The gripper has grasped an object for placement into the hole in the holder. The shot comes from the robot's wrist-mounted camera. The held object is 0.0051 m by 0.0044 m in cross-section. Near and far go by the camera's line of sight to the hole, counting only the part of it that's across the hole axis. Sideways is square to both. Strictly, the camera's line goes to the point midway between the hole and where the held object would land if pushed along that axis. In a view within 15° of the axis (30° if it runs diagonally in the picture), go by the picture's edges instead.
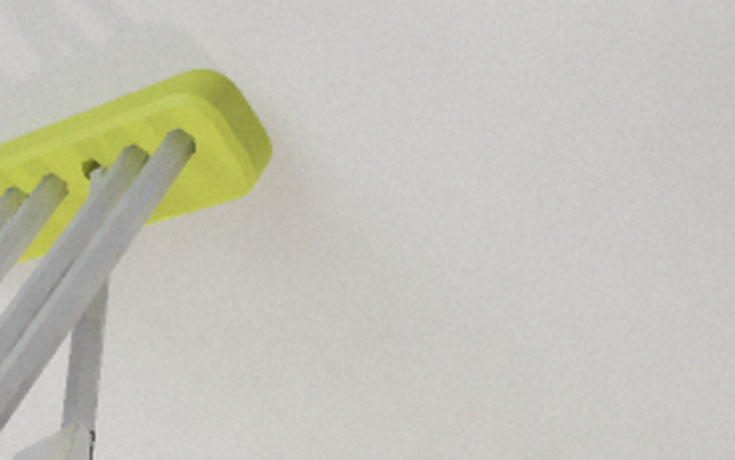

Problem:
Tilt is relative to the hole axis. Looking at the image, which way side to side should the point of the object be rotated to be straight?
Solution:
Right

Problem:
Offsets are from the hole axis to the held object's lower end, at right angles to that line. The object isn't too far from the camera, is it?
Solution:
No, it isn't.

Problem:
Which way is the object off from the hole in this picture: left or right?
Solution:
right
